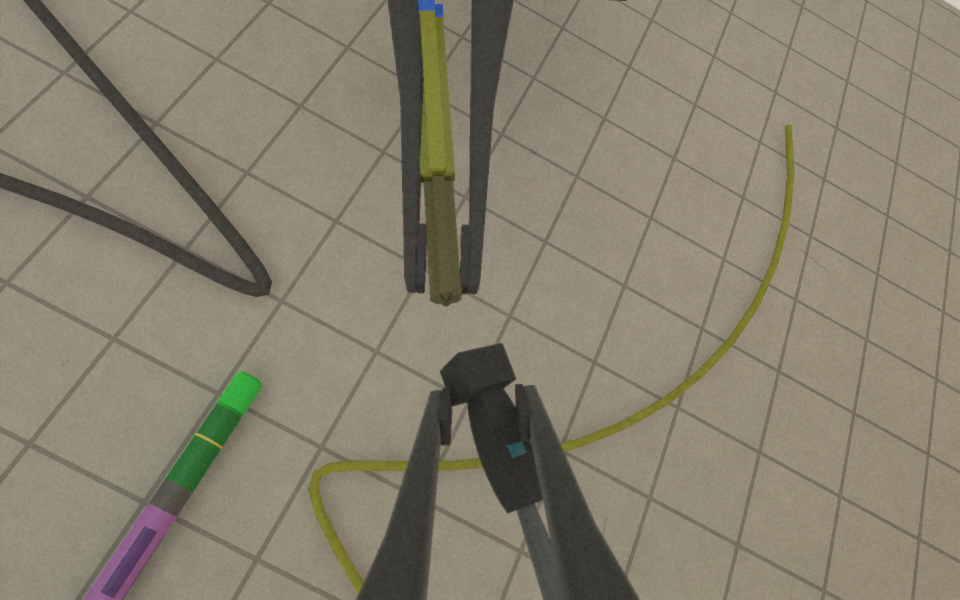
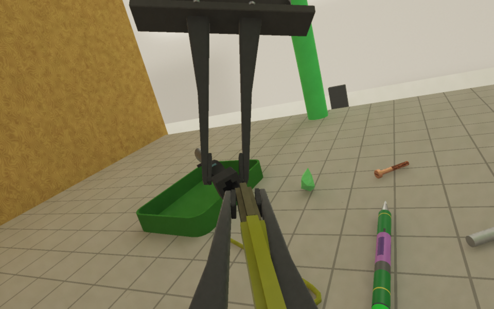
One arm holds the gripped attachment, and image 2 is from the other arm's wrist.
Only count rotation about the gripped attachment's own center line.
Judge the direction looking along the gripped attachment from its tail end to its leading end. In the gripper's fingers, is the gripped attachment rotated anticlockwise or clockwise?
clockwise
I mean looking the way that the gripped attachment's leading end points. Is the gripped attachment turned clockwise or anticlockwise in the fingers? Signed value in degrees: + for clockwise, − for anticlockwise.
25
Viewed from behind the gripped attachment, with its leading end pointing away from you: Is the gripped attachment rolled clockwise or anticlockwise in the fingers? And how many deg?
clockwise, 25 deg
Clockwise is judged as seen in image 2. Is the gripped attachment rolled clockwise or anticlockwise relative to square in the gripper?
anticlockwise
